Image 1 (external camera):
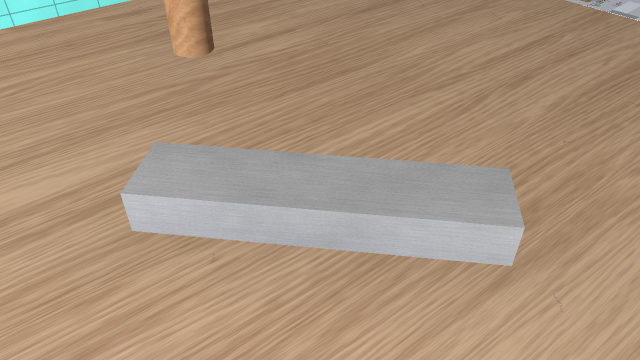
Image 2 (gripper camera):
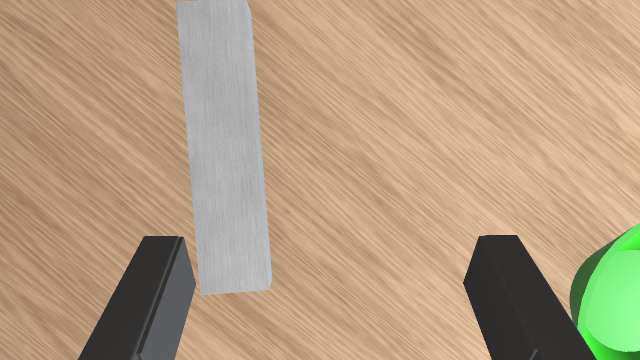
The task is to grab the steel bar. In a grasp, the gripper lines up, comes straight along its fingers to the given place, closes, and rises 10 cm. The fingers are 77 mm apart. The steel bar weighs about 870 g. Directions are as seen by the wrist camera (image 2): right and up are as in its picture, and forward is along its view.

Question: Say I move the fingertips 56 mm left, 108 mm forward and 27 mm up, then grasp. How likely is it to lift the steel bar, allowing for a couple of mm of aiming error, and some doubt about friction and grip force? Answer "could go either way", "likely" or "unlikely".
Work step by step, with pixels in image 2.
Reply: Open fingertips: [151, 171] and [294, 171]
Their height above the table: 12 mm
Way in: clear.
The fingers overlap it by 17 mm from their tips.
Width at the pads: 36 mm
Once gripped, the pads press on it head-on.
Weight: about 870 g
Center of mass: [226, 148]
The pads can hold that.
Answer: likely

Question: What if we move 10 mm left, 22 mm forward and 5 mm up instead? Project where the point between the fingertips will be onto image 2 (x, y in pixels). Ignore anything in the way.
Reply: [297, 231]

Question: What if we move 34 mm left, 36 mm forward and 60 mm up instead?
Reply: [234, 76]

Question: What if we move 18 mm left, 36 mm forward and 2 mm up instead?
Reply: [279, 235]

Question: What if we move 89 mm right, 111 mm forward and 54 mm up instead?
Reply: [488, 122]

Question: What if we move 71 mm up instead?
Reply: [331, 2]

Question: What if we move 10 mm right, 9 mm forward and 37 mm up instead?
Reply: [364, 130]
